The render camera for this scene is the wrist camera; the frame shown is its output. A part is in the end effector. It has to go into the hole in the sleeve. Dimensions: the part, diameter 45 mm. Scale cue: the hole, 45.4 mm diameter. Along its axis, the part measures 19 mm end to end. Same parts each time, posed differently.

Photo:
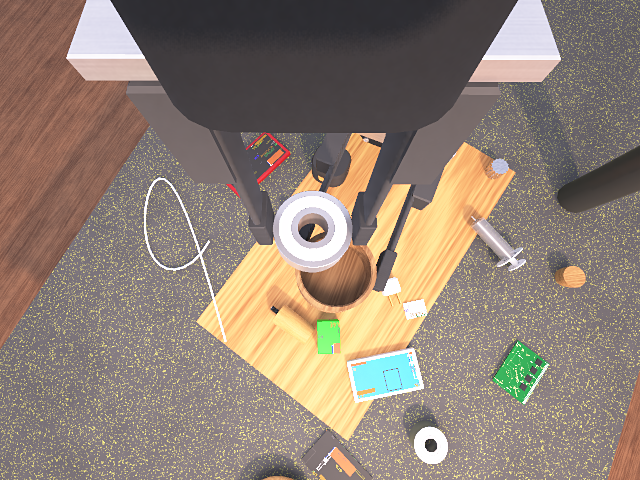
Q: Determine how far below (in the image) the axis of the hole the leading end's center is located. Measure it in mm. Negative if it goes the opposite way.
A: -18.9
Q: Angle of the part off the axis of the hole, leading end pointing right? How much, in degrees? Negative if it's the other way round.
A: -1.4
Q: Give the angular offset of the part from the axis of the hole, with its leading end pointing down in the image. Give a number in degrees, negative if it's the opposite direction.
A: -2.5
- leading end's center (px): (311, 236)
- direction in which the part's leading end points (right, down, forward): [-0.04, 0.24, 0.97]

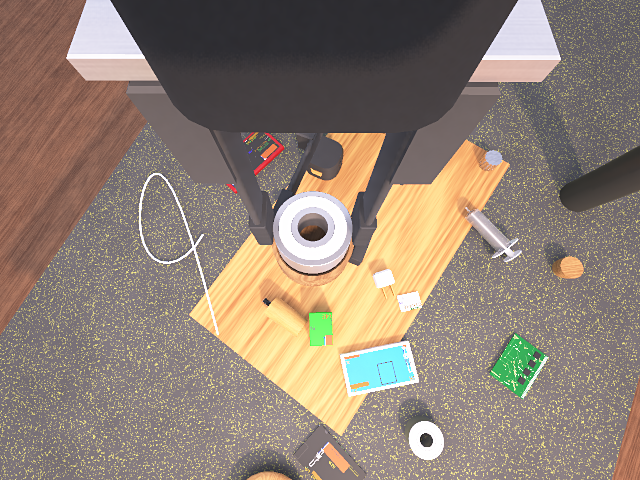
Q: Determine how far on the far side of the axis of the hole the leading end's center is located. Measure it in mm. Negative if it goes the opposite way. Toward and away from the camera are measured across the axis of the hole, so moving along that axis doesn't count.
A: 0.0
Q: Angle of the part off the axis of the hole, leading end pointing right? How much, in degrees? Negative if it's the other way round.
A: 0.0
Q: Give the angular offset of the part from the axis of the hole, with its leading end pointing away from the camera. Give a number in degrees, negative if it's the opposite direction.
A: 0.0
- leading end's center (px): (312, 238)
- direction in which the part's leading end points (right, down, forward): [0.00, 0.31, 0.95]

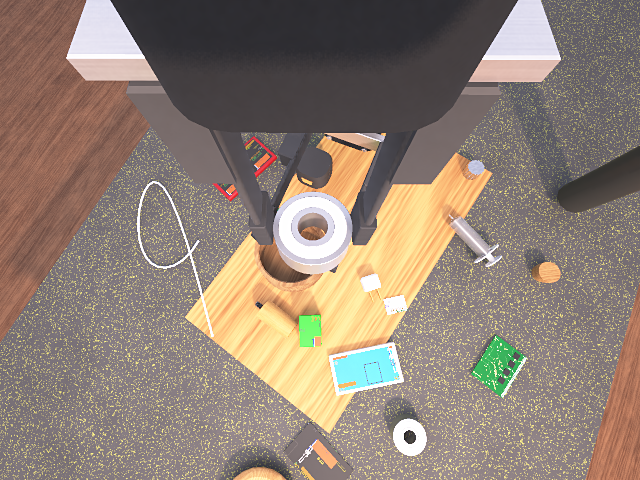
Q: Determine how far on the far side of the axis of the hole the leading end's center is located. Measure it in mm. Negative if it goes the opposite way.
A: -2.4
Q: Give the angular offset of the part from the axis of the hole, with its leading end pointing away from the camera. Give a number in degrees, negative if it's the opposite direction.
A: -2.4
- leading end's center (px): (312, 239)
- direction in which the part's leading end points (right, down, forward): [0.00, 0.36, 0.93]

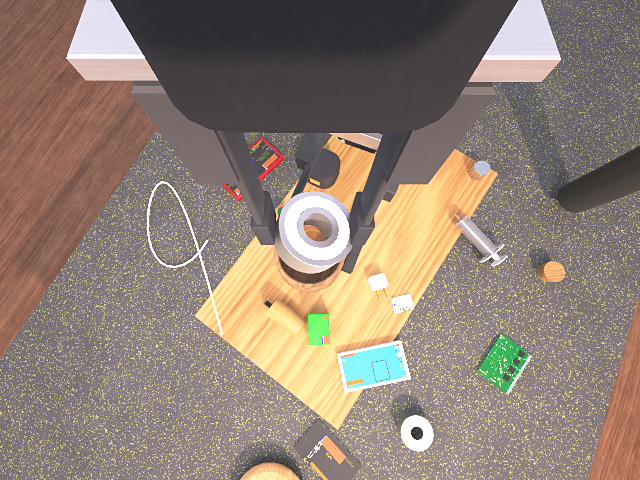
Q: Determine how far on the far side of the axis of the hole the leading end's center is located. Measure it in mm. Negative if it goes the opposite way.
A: +0.1
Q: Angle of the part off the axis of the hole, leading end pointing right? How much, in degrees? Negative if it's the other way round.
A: -16.0
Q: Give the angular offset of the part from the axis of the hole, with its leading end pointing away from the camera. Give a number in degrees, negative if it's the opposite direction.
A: +0.9
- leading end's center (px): (309, 237)
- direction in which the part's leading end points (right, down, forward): [-0.28, 0.29, 0.92]

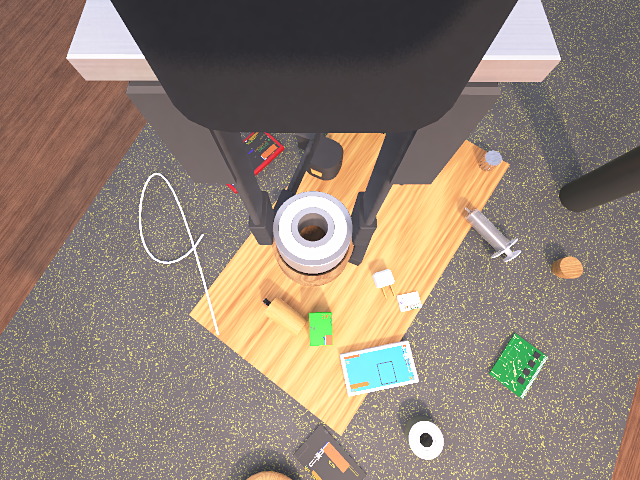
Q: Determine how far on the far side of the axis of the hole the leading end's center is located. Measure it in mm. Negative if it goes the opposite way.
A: -0.1
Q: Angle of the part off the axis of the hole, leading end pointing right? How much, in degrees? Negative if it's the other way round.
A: 0.0
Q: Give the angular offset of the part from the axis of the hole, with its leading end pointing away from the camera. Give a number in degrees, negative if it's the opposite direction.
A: 0.0
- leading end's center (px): (312, 238)
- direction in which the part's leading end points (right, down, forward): [0.00, 0.31, 0.95]

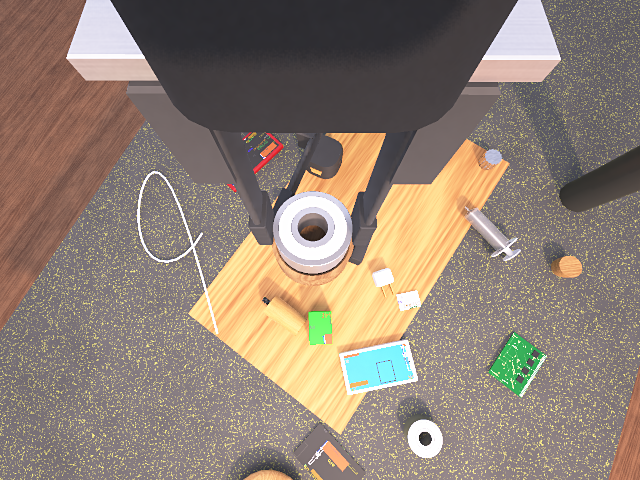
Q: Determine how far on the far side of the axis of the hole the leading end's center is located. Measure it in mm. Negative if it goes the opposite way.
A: -0.1
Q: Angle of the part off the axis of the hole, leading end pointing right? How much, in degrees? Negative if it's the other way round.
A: +0.2
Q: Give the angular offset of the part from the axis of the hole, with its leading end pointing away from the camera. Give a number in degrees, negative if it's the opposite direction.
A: -0.3
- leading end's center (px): (312, 238)
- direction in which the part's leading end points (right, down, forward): [0.00, 0.31, 0.95]

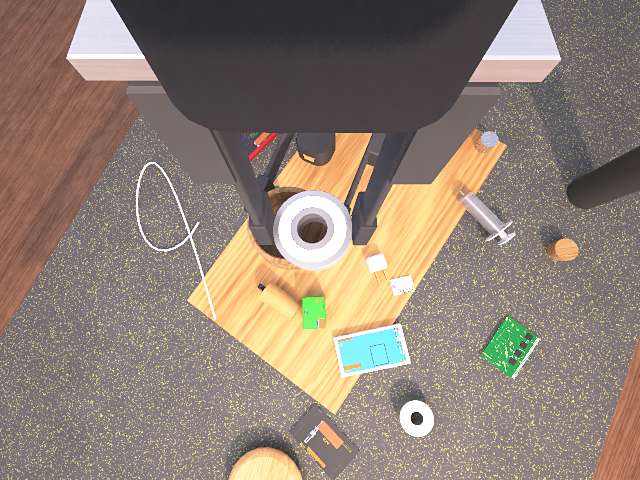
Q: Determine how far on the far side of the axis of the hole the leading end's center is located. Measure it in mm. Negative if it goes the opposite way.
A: -12.3
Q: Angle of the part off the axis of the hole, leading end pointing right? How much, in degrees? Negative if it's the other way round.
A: +4.8
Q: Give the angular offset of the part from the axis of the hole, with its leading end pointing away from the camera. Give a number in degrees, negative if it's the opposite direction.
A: +5.1
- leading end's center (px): (314, 234)
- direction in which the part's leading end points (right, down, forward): [0.09, 0.16, 0.98]

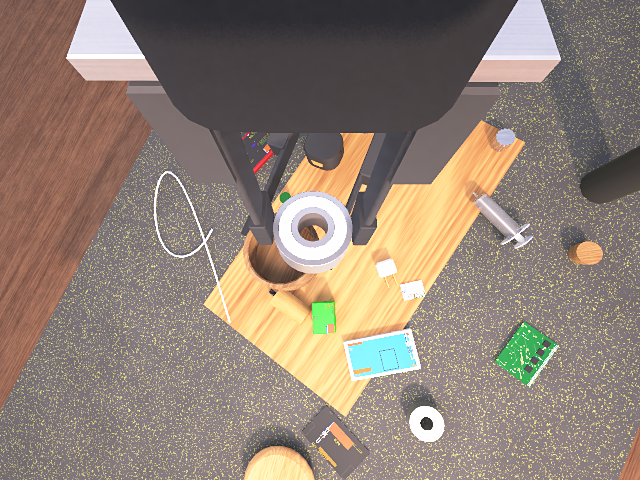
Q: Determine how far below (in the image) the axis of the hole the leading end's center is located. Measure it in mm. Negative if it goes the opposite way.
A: -3.9
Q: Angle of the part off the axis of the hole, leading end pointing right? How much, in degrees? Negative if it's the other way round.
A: -5.9
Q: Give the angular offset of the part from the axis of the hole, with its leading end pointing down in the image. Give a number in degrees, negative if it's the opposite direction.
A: +4.3
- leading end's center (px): (312, 238)
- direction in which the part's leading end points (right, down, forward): [0.00, 0.31, 0.95]
